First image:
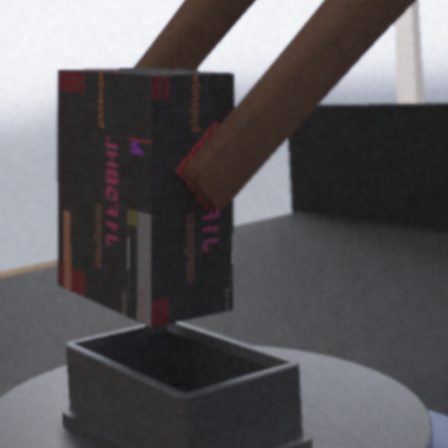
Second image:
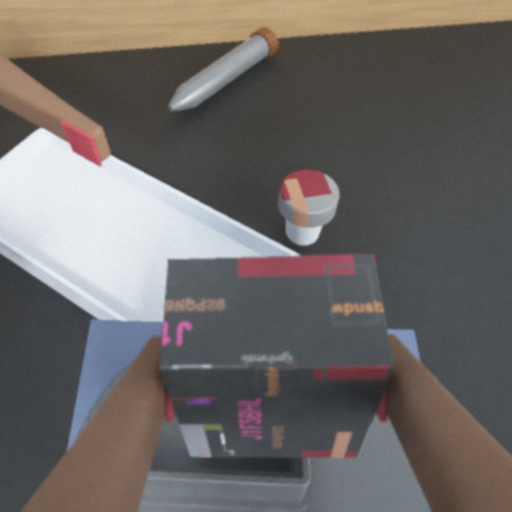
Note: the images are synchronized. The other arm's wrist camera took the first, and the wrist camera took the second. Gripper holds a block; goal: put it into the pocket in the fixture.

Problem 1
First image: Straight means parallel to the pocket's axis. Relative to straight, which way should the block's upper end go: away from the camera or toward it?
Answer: Its upper end should go away from the camera.
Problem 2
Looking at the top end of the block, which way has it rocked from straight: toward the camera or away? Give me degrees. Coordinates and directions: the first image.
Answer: Toward the camera, 2°
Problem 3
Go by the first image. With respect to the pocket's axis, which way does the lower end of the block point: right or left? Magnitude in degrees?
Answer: Left, 3 degrees
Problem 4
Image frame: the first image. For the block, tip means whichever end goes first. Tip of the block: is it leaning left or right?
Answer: Left.
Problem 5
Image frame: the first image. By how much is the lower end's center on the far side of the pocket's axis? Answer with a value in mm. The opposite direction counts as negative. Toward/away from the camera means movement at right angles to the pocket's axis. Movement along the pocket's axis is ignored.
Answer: +13
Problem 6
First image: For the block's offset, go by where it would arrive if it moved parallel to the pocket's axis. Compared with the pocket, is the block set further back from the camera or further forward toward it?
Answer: Further back
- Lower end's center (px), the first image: (141, 297)
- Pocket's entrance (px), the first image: (175, 352)
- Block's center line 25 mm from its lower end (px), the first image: (141, 202)
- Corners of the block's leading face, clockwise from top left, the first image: (57, 285), (133, 272), (233, 310), (150, 328)
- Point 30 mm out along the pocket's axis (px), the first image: (169, 230)
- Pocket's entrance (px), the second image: (215, 418)
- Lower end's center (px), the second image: (270, 410)
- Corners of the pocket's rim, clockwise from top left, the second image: (143, 372), (291, 378), (295, 470), (133, 462)
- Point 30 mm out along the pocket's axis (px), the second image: (215, 376)
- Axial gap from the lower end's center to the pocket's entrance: 11 mm
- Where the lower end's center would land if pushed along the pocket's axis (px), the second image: (268, 423)
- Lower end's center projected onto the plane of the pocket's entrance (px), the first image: (143, 338)
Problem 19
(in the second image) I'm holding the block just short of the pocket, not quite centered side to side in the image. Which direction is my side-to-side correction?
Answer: Leftward.
